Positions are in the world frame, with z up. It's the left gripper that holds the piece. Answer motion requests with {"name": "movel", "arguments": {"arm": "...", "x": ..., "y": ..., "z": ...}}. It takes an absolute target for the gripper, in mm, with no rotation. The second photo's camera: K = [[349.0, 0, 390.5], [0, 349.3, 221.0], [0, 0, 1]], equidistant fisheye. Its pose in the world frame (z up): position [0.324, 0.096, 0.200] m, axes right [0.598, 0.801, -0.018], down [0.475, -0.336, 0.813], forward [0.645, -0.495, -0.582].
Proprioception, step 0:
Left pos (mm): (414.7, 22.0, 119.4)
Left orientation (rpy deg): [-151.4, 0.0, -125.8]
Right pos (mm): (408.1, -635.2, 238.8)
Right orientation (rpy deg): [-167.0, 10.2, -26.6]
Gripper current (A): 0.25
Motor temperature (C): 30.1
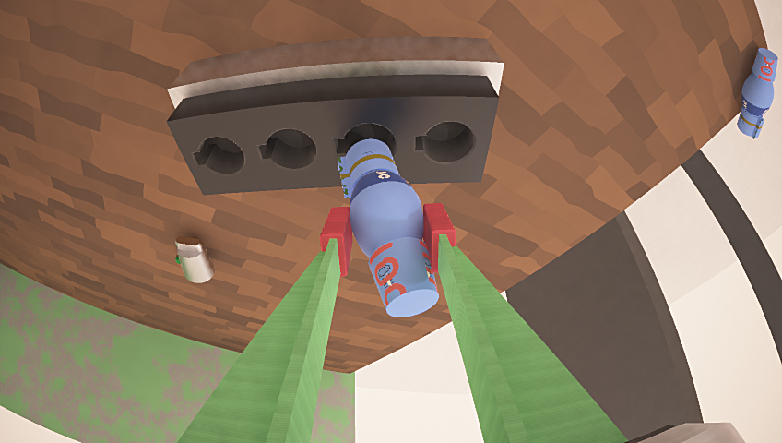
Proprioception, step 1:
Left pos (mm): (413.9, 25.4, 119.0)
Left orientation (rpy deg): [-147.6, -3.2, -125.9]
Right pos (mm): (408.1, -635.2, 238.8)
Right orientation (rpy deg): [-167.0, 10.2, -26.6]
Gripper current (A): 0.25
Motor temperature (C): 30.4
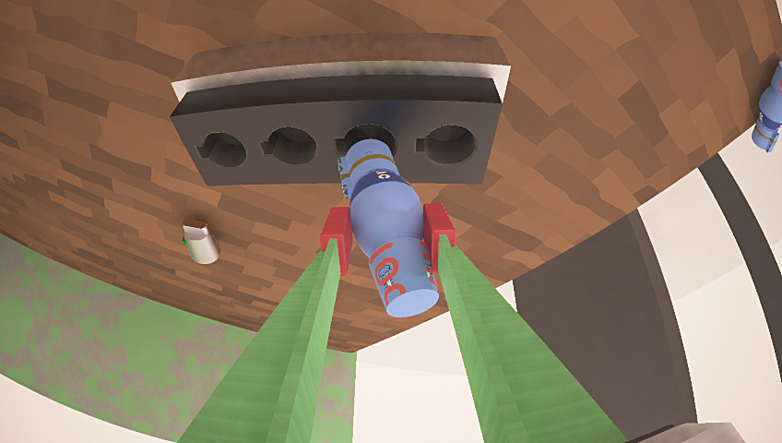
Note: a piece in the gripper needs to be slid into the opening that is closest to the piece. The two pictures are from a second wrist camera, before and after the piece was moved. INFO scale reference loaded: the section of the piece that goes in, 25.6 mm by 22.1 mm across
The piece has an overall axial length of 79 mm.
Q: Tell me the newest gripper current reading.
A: 0.25 A
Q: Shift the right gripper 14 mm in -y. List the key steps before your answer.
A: Now at (408.1, -635.2, 238.8)
Move by (0.0, -14.0, 0.0)
x: 408.1 + 0.0 = 408.1
y: -635.2 - 14.0 = -649.2
z: 238.8 + 0.0 = 238.8
Answer: {"name": "movel", "arguments": {"arm": "right", "x": 408.1, "y": -649.2, "z": 238.8}}
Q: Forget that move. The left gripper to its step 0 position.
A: {"name": "movel", "arguments": {"arm": "left", "x": 414.7, "y": 22.0, "z": 119.4}}
